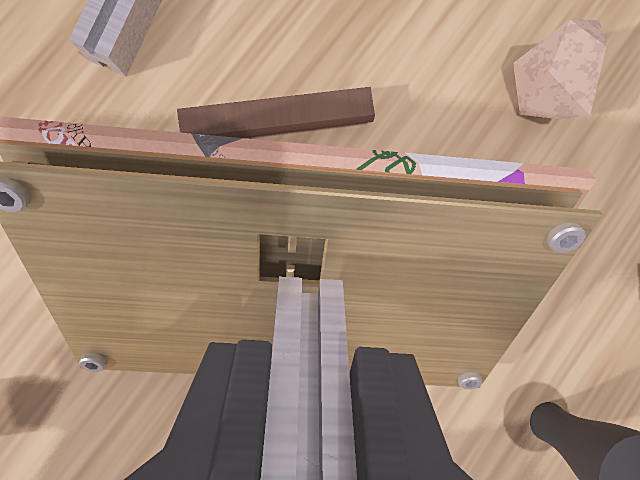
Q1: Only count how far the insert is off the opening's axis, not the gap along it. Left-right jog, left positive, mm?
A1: 4.0 mm
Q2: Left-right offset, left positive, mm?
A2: -4.0 mm
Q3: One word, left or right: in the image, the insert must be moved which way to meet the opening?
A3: left
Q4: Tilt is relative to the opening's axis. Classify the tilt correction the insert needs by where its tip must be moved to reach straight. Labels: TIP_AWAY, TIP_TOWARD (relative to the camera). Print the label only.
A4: TIP_AWAY
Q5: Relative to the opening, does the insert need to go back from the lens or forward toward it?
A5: Forward toward the lens, 1.2 mm.
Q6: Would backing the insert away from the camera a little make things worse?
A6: Yes
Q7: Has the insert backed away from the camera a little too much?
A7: Yes
